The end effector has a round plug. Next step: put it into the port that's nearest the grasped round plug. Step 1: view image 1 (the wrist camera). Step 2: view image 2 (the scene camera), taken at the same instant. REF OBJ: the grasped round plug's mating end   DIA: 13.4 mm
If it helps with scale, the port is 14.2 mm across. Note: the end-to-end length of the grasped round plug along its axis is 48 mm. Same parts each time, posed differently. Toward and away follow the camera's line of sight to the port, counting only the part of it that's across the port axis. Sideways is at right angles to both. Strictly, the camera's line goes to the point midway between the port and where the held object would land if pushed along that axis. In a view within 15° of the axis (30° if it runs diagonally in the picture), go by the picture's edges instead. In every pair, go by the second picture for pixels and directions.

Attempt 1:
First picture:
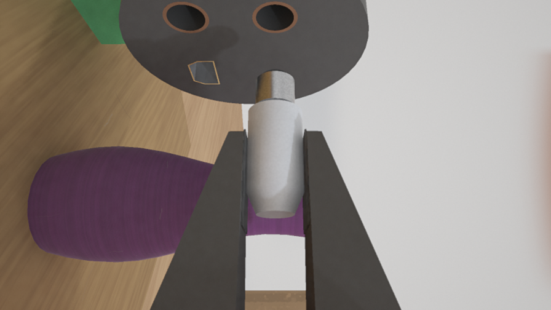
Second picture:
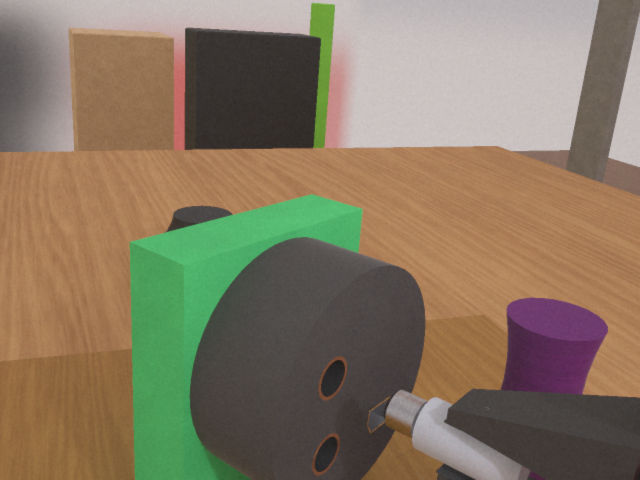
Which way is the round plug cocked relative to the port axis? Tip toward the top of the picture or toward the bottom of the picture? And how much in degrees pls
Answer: 0.0°
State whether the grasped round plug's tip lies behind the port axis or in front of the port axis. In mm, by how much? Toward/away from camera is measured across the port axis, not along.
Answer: 0.0 mm

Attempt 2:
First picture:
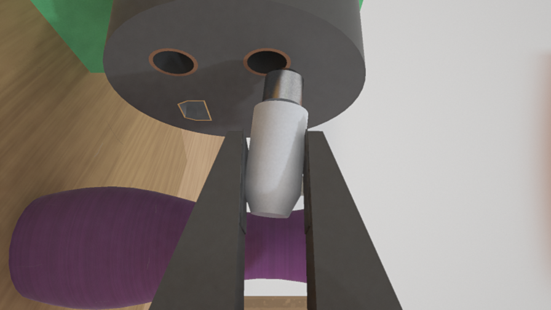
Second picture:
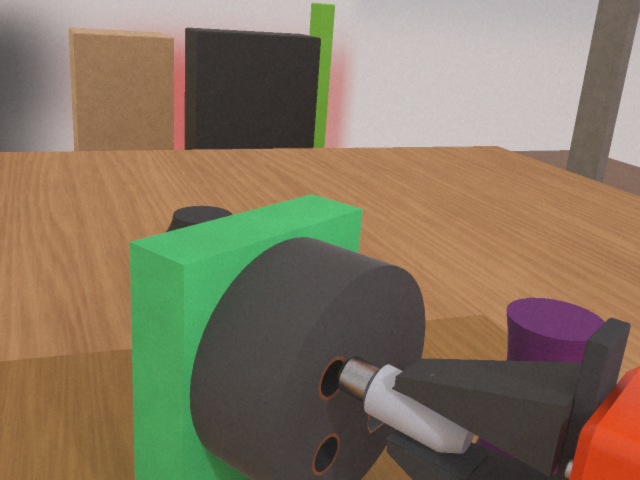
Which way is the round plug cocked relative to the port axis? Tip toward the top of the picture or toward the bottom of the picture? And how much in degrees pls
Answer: up, 2.4°
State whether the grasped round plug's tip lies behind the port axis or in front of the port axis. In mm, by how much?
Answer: in front, 5.2 mm

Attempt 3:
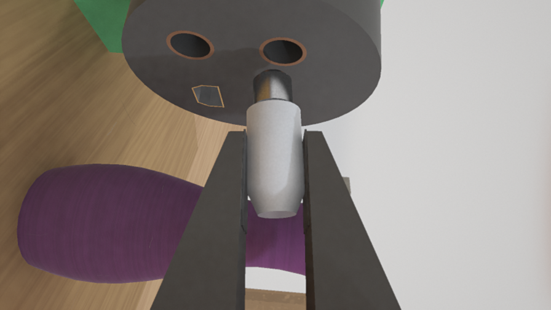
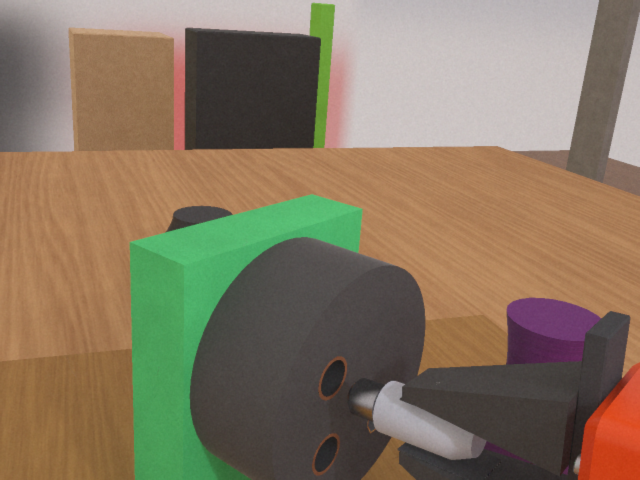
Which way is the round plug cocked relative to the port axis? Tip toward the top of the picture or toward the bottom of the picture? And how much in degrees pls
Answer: down, 5.3°
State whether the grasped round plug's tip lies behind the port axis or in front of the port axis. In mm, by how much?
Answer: behind, 2.4 mm
